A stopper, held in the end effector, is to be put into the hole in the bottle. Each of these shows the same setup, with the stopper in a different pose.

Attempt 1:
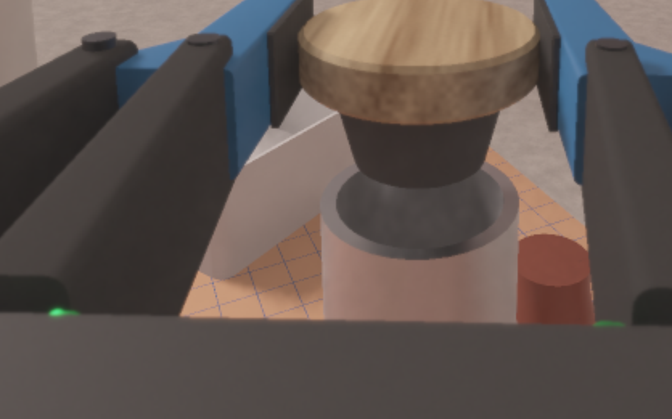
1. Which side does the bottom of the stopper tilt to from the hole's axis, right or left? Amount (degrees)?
0°
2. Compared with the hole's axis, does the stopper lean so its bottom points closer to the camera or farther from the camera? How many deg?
0°

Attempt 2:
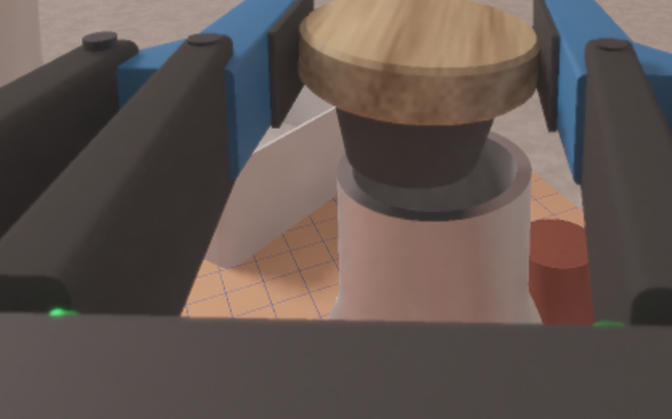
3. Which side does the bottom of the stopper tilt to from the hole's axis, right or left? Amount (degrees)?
4° left
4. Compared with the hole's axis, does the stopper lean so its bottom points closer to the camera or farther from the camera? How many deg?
0°

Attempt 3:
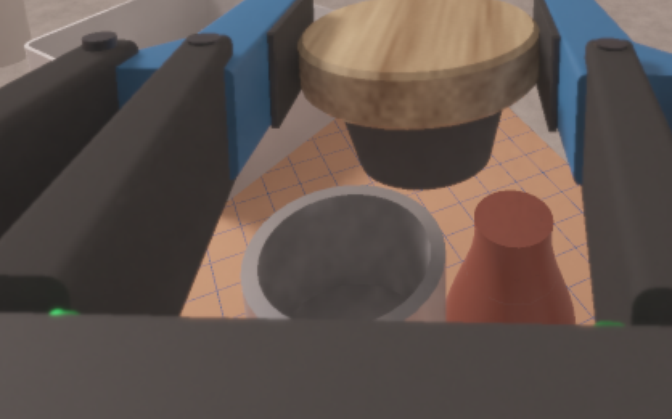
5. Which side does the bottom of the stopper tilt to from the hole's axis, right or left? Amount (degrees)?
2° right
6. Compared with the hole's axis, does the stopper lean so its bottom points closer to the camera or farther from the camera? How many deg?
8° closer

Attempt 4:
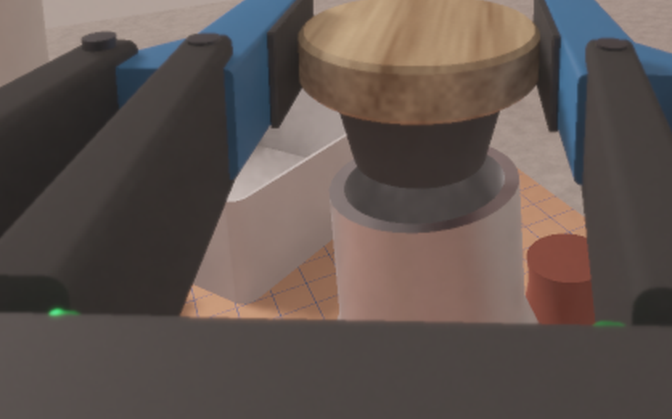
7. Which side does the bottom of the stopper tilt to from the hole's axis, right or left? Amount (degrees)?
3° left
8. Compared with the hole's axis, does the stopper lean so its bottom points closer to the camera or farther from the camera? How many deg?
2° farther

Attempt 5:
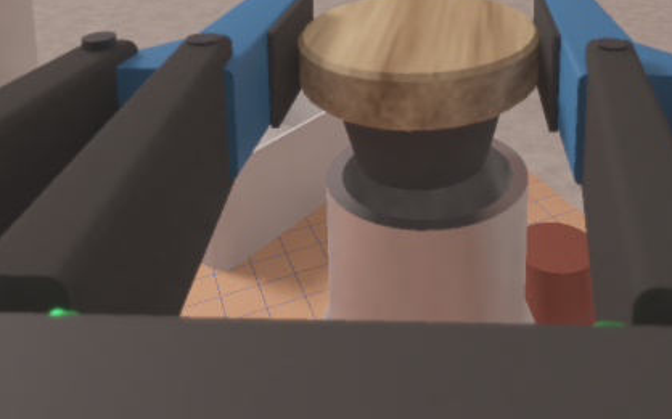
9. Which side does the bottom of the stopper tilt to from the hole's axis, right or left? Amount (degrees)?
1° right
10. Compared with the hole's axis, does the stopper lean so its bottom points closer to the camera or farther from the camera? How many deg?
2° farther

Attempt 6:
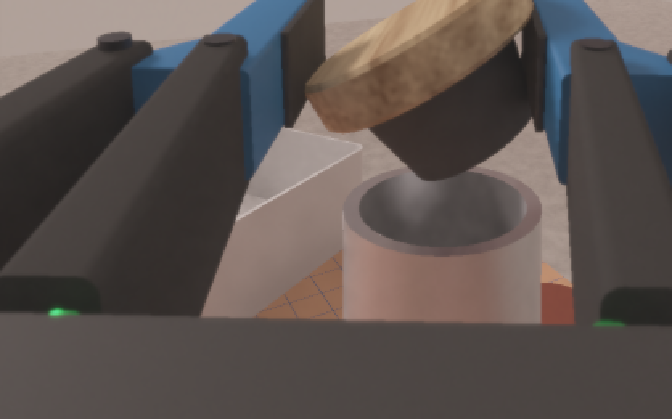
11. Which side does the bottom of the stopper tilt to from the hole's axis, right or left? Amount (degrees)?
30° right
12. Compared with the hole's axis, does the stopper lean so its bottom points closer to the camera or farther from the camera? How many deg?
0°
